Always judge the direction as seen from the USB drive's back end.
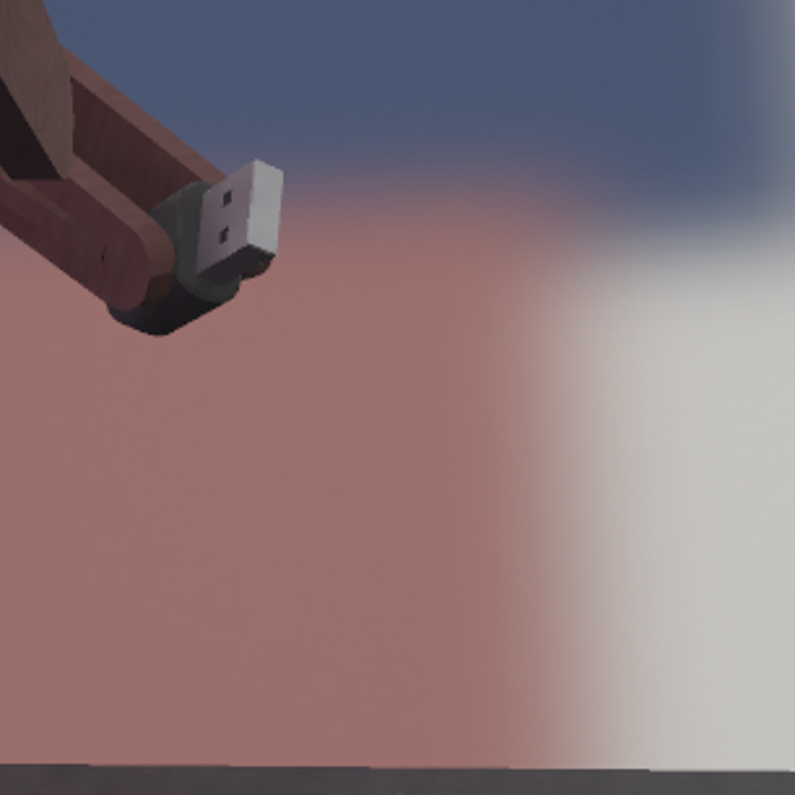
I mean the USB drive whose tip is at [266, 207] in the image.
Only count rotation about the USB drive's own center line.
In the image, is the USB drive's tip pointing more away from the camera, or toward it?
toward

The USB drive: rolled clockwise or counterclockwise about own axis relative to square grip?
counterclockwise

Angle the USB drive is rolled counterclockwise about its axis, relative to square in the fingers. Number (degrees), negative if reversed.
32
